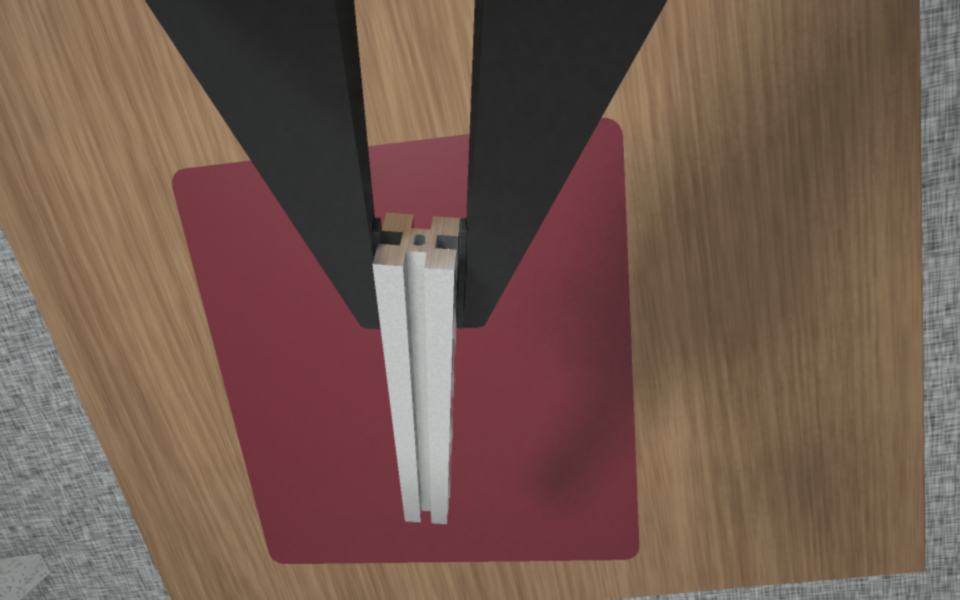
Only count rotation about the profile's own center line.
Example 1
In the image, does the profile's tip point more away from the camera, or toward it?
Away
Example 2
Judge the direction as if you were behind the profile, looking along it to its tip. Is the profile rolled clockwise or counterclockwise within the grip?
Clockwise
